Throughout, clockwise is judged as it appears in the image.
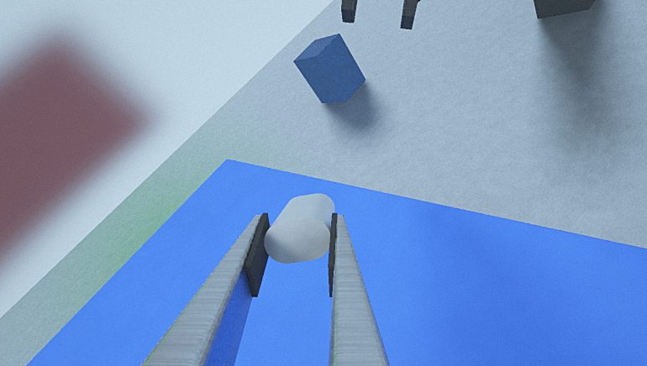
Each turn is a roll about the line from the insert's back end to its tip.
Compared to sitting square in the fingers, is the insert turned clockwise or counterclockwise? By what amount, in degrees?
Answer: Counterclockwise, 9°

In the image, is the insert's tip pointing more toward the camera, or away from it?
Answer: Away

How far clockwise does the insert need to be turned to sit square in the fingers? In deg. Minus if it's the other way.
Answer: 9
